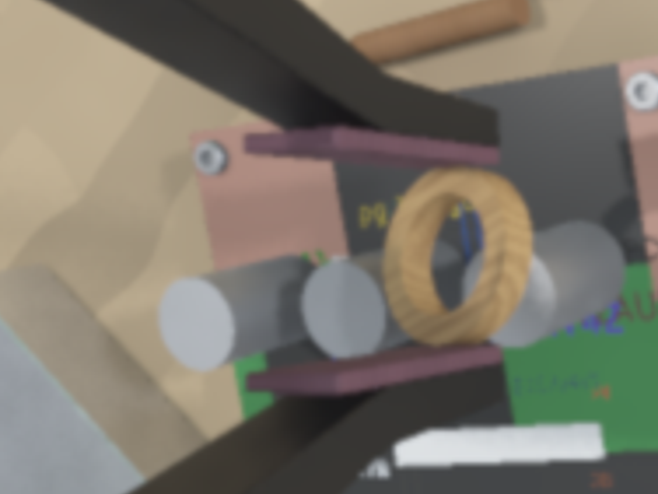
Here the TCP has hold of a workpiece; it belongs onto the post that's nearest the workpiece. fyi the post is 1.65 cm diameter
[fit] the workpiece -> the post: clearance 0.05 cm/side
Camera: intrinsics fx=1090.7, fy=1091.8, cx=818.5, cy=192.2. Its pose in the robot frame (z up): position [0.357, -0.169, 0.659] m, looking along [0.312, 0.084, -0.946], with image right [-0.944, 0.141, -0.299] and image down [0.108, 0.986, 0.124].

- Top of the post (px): (508, 295)
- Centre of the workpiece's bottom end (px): (470, 257)
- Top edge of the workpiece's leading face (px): (464, 174)
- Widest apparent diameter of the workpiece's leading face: 175 px
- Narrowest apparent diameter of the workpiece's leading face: 118 px
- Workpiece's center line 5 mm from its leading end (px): (443, 254)
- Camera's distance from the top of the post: 17.8 cm
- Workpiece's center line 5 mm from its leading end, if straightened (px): (449, 263)
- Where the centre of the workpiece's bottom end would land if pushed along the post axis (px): (509, 246)

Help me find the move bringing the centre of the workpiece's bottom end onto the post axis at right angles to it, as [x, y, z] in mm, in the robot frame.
[1.6, 7.7, 0.0]

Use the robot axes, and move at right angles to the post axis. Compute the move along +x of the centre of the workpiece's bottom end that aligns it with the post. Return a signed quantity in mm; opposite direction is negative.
1.6

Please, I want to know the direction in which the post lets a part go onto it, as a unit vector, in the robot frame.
[0.00, 0.00, -1.00]

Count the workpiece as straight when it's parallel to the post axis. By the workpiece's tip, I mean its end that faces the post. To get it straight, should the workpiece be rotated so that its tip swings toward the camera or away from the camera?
Away from the camera

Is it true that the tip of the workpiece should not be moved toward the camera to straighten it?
Yes

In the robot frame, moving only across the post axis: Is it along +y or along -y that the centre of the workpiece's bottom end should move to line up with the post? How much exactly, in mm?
7.7 mm +y

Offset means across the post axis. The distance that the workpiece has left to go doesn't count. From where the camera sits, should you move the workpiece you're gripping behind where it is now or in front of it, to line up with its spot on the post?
Behind

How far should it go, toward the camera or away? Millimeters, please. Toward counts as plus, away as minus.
-3.1 mm

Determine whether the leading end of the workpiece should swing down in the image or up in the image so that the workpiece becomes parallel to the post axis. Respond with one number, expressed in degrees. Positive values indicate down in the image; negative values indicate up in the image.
-19

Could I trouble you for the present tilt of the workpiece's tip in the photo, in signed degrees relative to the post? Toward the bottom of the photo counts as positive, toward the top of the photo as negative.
+19°
